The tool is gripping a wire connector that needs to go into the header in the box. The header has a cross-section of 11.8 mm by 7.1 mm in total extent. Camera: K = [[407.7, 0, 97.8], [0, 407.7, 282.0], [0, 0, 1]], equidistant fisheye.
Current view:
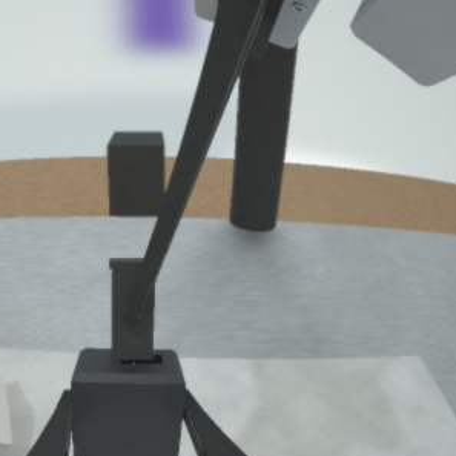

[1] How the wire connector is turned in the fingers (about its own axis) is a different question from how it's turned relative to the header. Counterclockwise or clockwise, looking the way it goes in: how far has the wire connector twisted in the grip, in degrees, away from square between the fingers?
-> counterclockwise, 10 degrees
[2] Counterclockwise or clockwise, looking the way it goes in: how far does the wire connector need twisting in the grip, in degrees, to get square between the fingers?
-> clockwise, 10 degrees
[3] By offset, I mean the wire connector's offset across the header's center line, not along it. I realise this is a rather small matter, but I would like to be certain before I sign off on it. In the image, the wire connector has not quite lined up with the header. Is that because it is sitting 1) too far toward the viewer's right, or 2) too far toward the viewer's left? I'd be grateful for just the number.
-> 2
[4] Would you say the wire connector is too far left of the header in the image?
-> Yes
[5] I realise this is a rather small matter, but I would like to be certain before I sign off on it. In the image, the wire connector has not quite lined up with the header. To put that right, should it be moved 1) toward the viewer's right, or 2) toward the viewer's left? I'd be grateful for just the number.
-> 1
